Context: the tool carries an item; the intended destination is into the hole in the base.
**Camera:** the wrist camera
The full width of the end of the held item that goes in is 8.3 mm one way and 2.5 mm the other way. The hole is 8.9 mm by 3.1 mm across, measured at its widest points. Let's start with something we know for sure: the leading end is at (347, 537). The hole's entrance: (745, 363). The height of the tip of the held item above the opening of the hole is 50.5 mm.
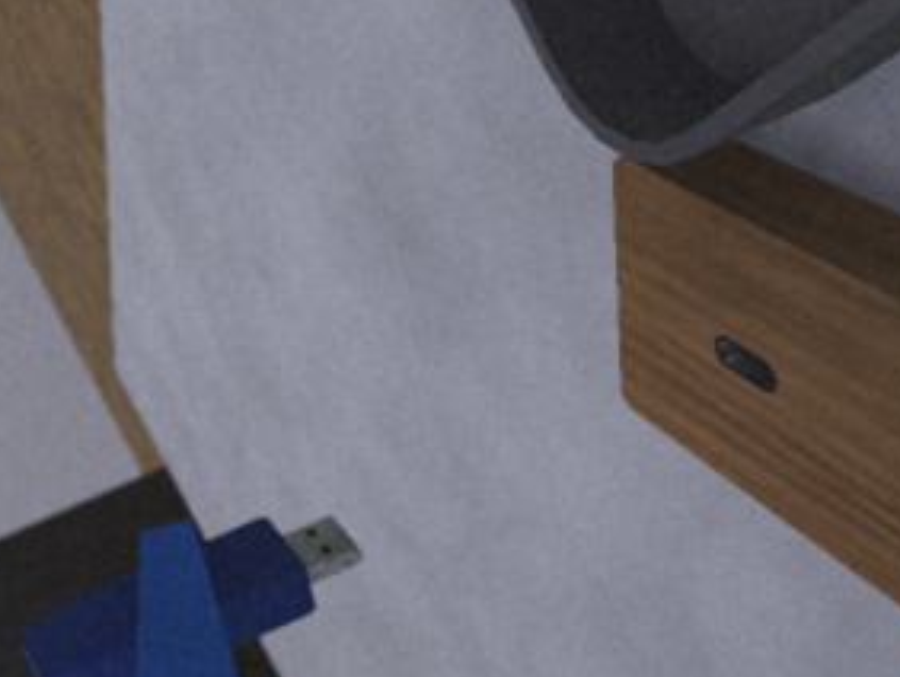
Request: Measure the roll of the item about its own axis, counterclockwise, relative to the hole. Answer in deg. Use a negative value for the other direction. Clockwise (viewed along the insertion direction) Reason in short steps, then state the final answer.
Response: Across its leading end, its midline runs from (345, 529) to (349, 545)
Matched to the hole, that would run from (345, 529) to (348, 545)
So it's rolled about 1° counterclockwise
=> +1
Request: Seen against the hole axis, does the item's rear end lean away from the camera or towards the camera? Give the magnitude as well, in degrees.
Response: away, 1°
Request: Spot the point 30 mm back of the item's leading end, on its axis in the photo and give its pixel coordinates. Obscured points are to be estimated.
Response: (106, 643)
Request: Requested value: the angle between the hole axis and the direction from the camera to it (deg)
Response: 59°
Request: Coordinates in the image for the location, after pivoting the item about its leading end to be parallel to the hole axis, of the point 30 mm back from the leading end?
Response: (107, 644)
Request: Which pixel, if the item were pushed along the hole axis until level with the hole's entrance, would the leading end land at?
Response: (740, 362)
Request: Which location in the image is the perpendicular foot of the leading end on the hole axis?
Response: (350, 539)
